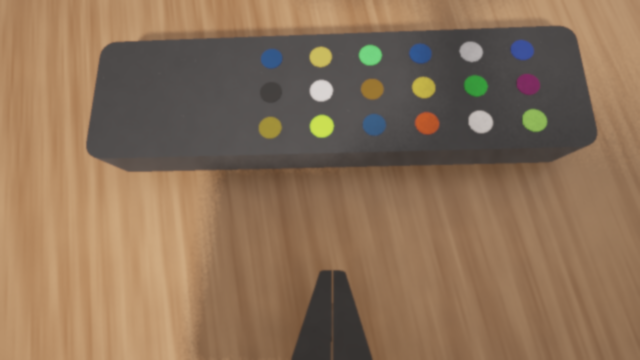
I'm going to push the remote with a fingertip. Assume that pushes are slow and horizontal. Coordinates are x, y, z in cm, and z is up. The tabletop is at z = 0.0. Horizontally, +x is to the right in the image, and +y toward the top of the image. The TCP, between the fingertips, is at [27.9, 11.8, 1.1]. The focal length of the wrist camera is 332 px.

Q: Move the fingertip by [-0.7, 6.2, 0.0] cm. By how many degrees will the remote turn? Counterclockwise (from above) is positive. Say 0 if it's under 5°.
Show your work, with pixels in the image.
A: The push goes from [332, 276] to [309, 83].
In the image, it goes mostly up.
The center of mass is at [333, 102].
The push's line passes left of the center of mass.
Pushing up, left of the center of mass, turns it clockwise.
Answer: -17

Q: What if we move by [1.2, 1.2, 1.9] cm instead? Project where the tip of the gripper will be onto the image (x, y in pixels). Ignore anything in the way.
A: [381, 227]

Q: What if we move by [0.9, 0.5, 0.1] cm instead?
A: [361, 258]
